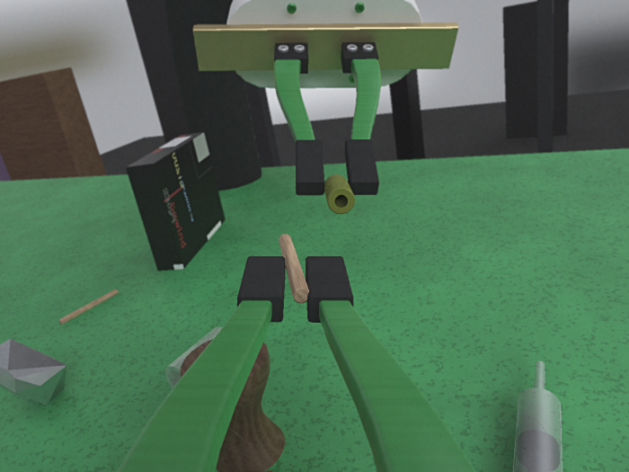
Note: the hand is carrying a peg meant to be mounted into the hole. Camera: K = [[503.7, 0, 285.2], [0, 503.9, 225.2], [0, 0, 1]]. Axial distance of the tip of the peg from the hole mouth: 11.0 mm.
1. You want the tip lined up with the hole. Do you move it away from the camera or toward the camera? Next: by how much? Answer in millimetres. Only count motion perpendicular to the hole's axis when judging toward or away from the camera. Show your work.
Tip at x=284, y=239, hole at x=341, y=201
Gap along the axis ≈ 11.0 mm
Pushed straight in, it lands at x=285, y=229
Its miss has a component of 21.0 px away from the camera
Scale that way ≈ 2.84 px/mm
Offset = 21.0 / 2.84 = 7.4 mm
Final answer: toward, 7.4 mm
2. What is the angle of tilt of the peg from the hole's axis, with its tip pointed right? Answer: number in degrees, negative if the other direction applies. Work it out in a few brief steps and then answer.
Tip at x=284, y=239
30 mm back along its center line: x=294, y=271
If it were straight, that would be at x=282, y=275
The difference has a component of 12.1 px right
At about 3.78 px/mm, that's 12.1 / 3.78 = 3.2 mm
Its tail end leans asin(3.2 / 30) = 6° that way, so its tip points left
Final answer: -6
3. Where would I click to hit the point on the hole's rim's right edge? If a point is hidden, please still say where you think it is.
x=347, y=200
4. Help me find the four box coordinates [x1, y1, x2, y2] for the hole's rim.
[334, 194, 347, 207]
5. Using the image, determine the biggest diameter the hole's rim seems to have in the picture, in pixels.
13 px
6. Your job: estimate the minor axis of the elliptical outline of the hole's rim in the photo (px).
13 px
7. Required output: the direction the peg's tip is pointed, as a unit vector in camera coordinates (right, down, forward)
[-0.09, -0.25, 0.96]
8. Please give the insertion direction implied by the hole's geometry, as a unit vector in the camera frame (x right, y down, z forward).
[0.02, -0.29, 0.96]
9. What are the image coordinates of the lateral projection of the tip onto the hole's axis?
x=344, y=209
